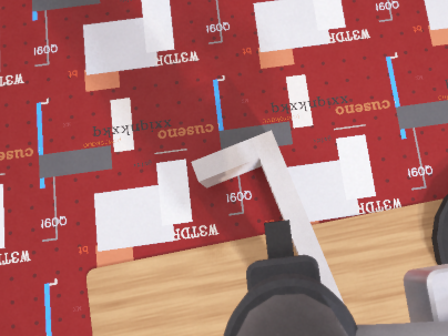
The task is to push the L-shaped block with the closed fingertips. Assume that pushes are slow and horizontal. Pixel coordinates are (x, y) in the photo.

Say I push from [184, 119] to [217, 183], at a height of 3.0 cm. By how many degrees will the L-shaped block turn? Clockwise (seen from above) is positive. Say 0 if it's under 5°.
-13
